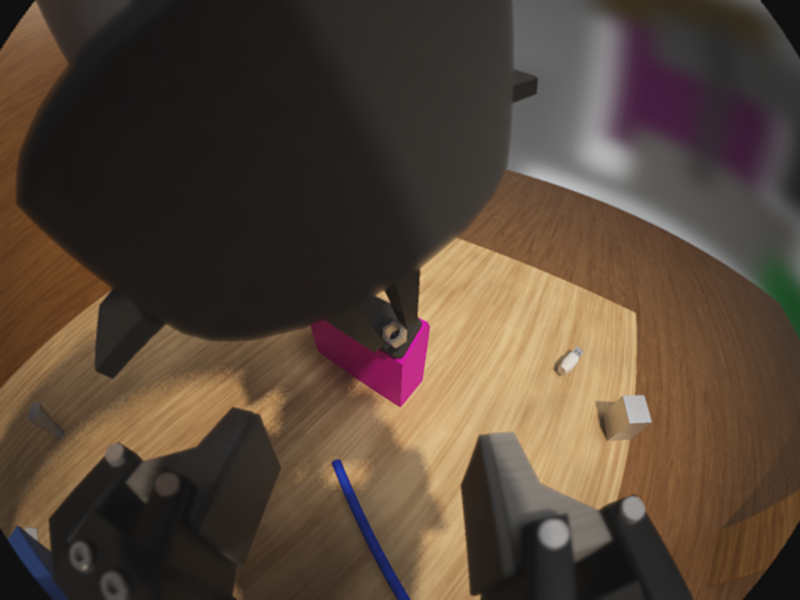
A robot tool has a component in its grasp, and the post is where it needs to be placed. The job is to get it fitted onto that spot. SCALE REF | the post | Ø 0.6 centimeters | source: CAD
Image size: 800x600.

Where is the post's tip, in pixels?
(381, 323)

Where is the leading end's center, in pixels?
(396, 337)

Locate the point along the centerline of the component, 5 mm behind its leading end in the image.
(392, 332)

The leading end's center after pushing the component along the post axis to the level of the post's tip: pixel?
(397, 337)

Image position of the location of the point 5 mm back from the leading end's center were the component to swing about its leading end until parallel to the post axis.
(393, 334)

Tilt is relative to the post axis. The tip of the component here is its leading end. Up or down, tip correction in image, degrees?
Up 9°

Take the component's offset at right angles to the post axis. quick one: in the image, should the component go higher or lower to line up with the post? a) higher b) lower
a

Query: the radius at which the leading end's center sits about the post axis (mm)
11 mm
